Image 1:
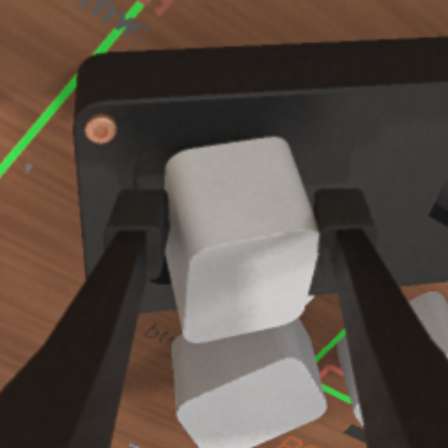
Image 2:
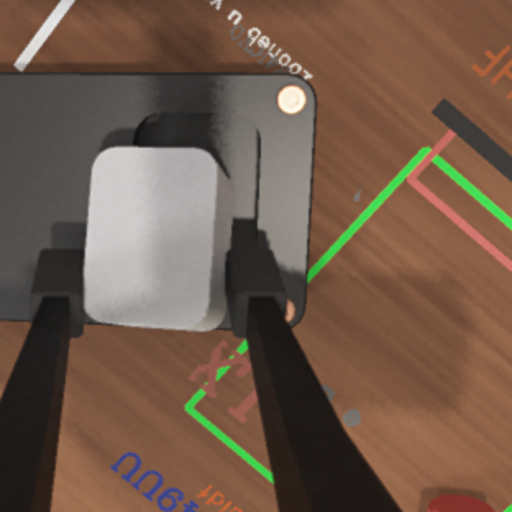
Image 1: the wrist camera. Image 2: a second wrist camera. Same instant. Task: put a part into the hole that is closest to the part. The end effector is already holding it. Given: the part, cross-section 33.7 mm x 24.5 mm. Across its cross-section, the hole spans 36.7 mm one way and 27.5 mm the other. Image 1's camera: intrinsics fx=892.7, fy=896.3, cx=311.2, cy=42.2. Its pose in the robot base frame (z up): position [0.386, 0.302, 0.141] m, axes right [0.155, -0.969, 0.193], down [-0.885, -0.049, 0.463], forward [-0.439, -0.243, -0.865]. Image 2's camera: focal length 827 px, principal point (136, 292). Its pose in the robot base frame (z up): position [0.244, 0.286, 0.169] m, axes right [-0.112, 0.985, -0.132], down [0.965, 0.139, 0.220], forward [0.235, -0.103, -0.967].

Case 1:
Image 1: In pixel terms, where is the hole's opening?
(201, 215)

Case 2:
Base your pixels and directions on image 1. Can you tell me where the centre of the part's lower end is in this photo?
(223, 195)

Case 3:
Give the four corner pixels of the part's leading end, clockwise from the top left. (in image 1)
(165, 152), (291, 133), (273, 232), (162, 253)

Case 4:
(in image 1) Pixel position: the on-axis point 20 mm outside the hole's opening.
(209, 280)

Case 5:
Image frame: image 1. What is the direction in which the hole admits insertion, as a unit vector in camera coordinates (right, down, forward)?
[-0.19, -0.46, 0.87]

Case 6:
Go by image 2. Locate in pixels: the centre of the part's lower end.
(172, 250)

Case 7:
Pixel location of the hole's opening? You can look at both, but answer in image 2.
(195, 198)

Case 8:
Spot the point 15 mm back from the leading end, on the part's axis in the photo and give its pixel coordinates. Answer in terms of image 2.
(156, 240)

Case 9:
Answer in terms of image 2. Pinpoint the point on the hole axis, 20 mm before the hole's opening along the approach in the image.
(188, 210)

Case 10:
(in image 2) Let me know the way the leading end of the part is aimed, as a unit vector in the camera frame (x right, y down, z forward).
[0.25, 0.08, 0.97]

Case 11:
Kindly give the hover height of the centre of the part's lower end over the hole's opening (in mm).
7

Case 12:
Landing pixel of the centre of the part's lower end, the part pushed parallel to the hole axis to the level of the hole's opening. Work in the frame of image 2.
(175, 244)

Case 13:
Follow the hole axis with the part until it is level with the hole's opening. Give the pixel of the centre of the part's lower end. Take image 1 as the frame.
(220, 175)

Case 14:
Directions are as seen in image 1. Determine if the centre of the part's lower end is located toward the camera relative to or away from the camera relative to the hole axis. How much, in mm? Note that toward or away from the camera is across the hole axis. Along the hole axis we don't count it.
10 mm toward

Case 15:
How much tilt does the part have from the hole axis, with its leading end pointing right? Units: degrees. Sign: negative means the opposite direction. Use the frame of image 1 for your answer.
-5

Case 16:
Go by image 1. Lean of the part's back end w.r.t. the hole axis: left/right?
Right

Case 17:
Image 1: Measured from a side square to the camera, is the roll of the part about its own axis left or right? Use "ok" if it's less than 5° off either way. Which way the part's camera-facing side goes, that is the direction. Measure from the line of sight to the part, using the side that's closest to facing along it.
Right

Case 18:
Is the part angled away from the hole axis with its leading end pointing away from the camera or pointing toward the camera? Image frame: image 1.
Toward

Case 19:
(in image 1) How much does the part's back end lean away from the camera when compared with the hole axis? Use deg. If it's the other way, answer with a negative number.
+18
